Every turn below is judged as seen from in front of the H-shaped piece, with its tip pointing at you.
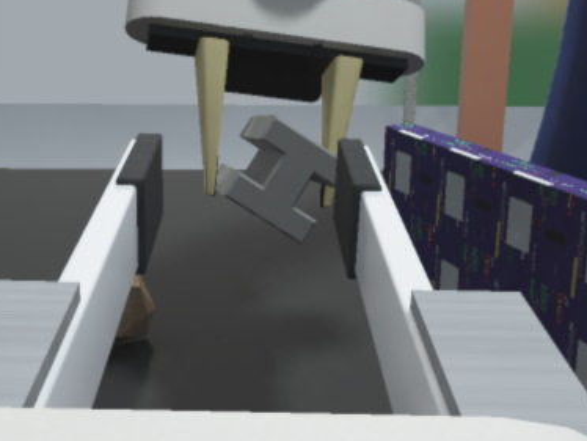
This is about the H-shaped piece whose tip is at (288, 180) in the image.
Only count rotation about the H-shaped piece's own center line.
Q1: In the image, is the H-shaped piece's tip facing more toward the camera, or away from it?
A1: toward
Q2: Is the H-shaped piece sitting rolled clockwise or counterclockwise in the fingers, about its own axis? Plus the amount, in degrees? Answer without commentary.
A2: clockwise, 26°
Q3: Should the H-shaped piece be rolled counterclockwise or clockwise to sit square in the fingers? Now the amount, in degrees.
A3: counterclockwise, 26°
